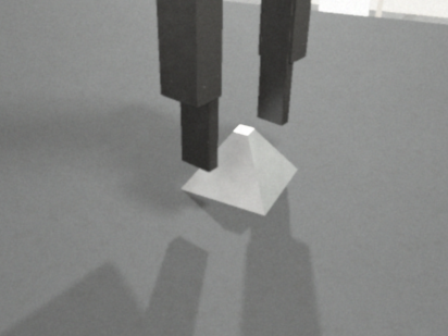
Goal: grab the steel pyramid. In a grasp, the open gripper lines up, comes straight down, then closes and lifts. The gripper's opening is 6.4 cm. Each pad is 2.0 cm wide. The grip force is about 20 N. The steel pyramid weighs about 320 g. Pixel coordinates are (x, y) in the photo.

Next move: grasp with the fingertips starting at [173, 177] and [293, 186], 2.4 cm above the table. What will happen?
The fingers miss it, and close on air.
